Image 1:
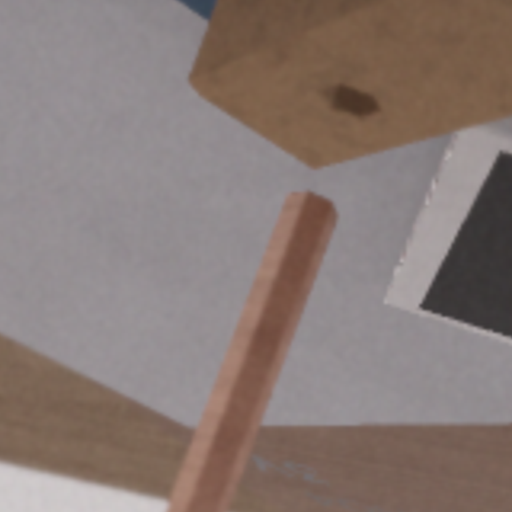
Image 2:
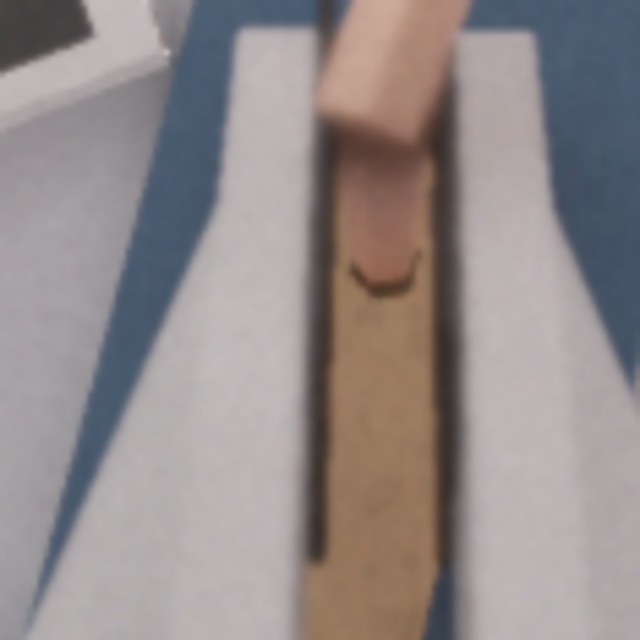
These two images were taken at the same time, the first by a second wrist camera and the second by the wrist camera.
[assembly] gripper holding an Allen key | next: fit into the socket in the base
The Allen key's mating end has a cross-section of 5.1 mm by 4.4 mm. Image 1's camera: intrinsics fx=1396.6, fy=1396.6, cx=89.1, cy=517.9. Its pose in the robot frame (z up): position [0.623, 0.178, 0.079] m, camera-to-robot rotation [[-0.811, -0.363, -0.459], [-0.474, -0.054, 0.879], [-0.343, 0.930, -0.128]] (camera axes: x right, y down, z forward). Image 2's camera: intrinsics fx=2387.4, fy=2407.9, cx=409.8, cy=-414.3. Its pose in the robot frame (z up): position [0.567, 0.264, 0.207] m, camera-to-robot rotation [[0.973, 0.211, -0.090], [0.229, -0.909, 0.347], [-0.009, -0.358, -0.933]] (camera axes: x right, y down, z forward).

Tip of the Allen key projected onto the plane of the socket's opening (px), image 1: (350, 102)

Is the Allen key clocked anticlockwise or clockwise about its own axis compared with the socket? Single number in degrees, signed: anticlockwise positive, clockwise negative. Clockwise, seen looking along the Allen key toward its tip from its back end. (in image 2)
-8

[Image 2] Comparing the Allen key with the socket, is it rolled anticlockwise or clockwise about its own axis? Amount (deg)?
Clockwise, 8°
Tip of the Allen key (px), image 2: (383, 249)
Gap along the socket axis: 0.0100 m
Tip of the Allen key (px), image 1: (314, 202)
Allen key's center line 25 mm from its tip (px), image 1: (216, 458)
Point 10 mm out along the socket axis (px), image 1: (314, 202)
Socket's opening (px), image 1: (350, 103)
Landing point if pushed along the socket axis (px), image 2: (386, 262)
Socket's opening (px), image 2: (385, 262)
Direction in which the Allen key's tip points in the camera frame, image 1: [0.36, -0.92, 0.14]
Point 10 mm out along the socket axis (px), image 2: (382, 248)

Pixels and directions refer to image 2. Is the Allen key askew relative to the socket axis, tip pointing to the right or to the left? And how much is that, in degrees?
Left, 1°

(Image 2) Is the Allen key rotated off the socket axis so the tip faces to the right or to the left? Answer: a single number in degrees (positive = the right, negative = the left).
-1
